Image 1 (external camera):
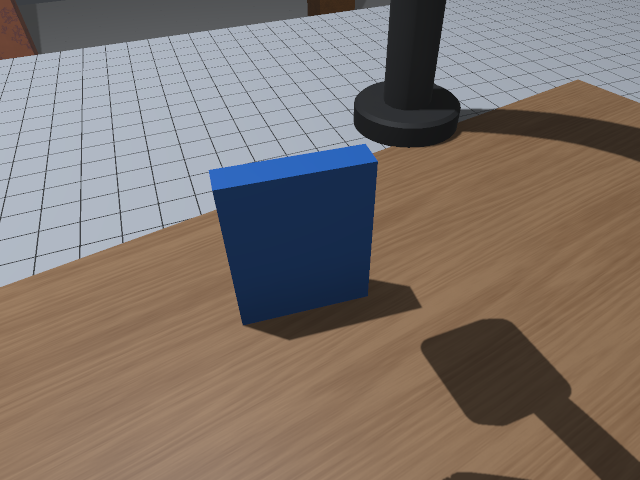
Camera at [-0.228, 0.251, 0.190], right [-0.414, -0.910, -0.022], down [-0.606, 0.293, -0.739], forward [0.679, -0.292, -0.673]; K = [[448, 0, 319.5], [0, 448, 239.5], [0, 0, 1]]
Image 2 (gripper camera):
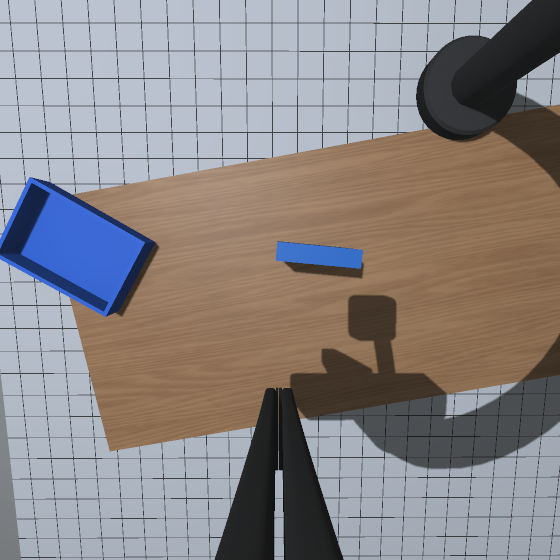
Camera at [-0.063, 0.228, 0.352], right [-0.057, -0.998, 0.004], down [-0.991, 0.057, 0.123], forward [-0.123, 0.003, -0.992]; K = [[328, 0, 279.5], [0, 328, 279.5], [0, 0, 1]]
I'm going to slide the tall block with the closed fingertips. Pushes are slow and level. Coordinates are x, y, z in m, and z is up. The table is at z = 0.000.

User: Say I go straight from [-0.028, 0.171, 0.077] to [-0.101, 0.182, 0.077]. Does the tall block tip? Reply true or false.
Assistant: true
